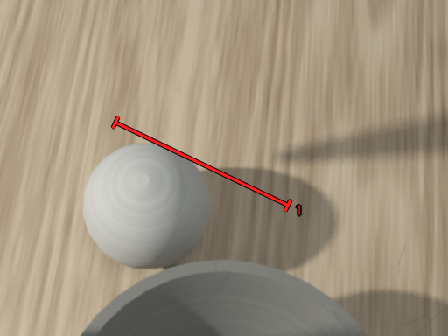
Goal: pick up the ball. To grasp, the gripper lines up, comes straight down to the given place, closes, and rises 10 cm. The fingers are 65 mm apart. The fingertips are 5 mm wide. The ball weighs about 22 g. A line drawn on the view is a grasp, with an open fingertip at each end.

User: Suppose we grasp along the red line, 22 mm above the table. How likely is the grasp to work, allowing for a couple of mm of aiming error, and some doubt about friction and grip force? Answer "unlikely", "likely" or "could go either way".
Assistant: unlikely
